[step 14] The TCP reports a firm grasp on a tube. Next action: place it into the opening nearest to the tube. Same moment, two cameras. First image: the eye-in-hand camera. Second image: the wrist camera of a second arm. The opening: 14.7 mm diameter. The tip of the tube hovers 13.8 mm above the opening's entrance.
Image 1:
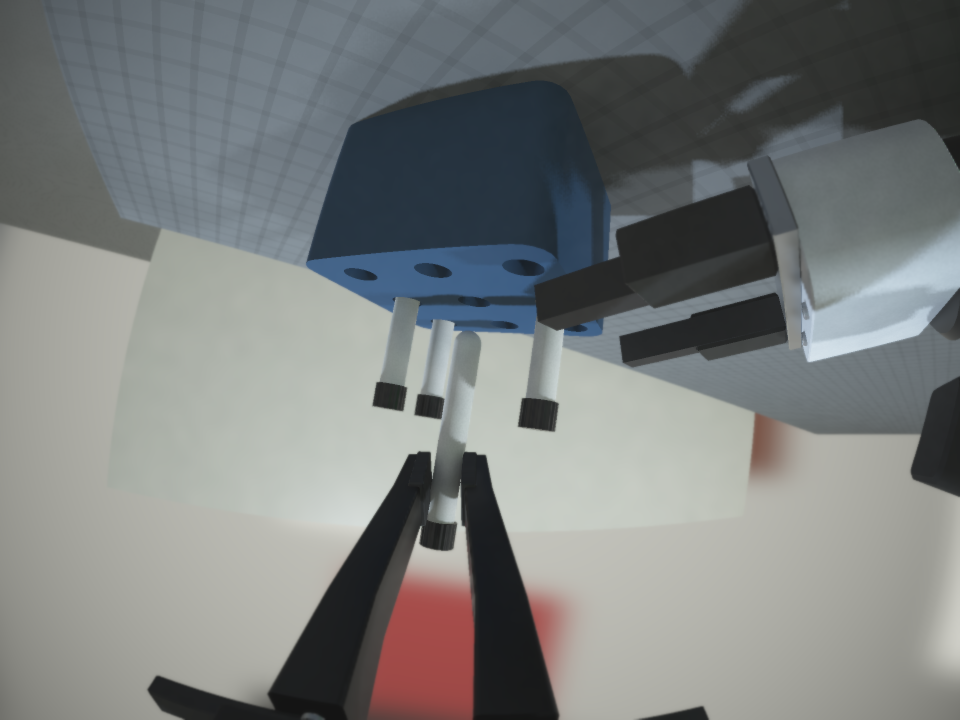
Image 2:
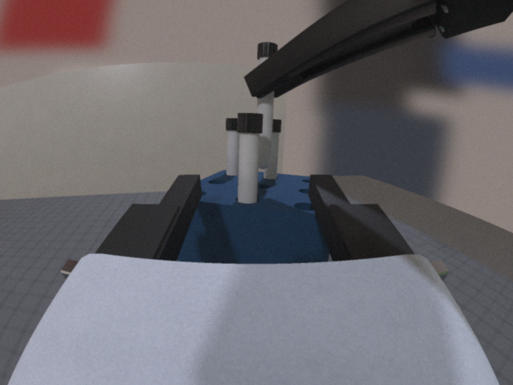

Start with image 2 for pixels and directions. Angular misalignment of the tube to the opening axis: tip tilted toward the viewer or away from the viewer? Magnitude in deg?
0°
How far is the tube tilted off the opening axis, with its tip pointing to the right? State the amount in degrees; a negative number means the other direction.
0
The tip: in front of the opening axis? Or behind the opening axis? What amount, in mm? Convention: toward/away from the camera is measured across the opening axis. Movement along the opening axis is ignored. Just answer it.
1 mm in front
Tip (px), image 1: (469, 331)
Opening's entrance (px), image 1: (474, 301)
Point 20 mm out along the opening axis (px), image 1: (467, 345)
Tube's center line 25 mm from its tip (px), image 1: (460, 387)
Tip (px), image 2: (262, 168)
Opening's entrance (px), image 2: (260, 186)
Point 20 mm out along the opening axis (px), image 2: (262, 160)
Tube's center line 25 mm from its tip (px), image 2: (263, 135)
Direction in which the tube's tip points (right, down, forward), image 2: [-0.04, 0.96, 0.27]
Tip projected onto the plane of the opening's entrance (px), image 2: (261, 186)
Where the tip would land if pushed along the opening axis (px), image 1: (474, 301)
